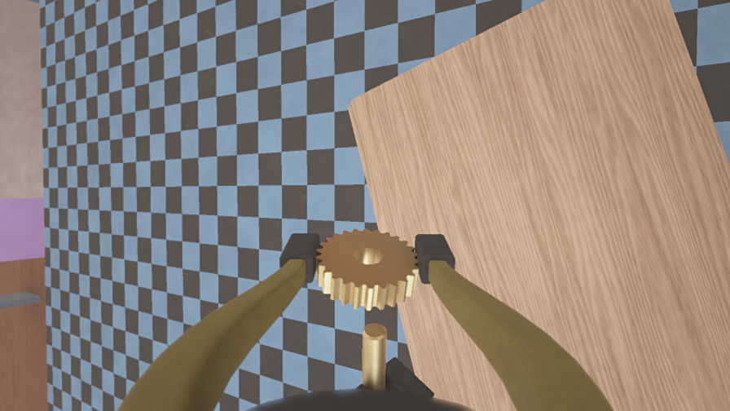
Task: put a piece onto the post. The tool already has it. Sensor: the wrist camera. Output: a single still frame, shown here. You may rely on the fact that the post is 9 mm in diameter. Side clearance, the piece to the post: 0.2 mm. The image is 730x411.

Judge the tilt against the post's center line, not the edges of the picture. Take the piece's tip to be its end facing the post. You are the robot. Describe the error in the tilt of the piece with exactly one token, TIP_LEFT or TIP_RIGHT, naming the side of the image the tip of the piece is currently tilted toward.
TIP_LEFT

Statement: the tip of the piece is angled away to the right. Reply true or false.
false

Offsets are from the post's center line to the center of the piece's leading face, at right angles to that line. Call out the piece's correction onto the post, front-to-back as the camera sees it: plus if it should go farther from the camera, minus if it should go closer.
+1.5 mm

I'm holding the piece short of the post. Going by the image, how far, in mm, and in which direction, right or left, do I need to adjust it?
3.2 mm, right

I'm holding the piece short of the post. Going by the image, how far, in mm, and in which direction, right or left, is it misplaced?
3.2 mm, left

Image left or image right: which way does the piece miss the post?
Image left
